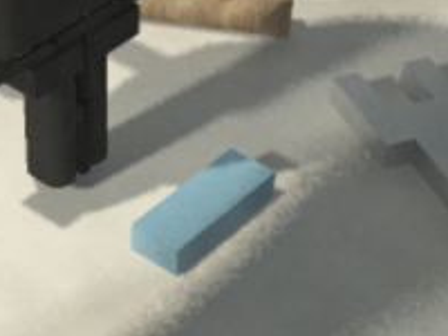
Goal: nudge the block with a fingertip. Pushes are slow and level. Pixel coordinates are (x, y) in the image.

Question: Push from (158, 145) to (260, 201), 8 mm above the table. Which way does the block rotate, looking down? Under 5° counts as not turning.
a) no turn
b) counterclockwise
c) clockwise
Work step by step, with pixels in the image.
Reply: In the image, it goes mostly right.
The center of mass is at (204, 209).
The push's line passes above the center of mass.
Pushing right, above the center of mass, turns it clockwise.
Answer: c
